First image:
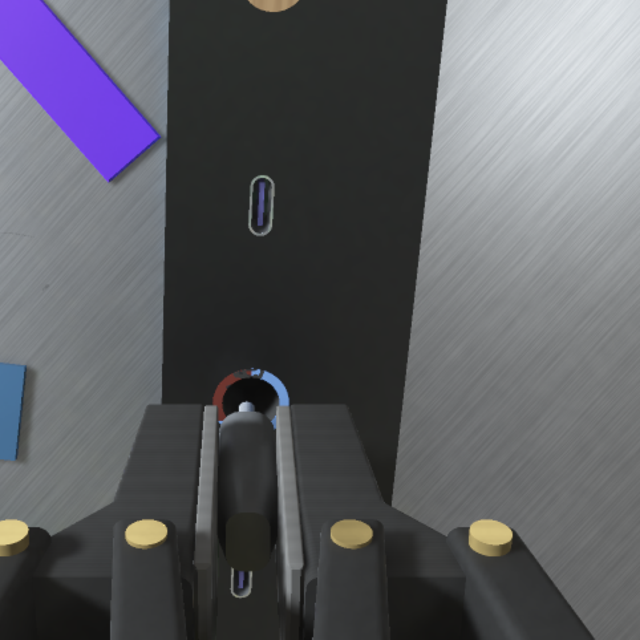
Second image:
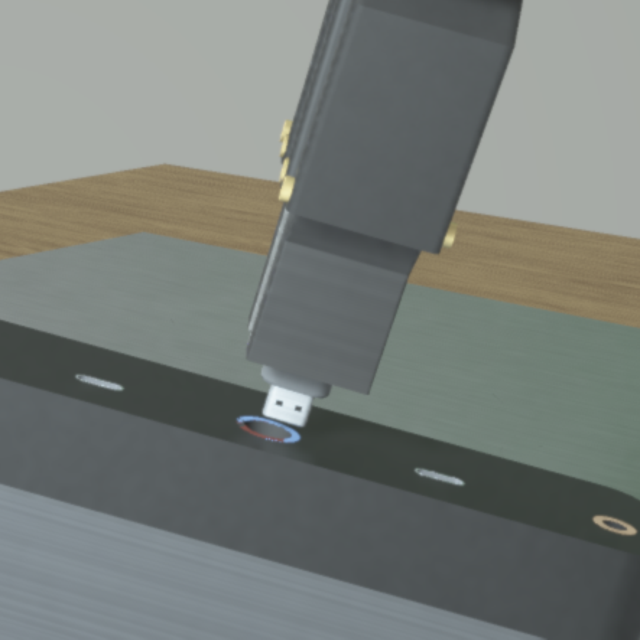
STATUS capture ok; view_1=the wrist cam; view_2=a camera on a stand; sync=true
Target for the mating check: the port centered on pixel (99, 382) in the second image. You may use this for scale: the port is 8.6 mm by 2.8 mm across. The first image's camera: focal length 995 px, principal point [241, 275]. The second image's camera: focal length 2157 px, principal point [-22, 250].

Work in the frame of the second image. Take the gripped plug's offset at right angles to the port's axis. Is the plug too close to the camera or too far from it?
Too close
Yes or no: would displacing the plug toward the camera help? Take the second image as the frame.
No
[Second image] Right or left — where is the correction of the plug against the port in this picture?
Left
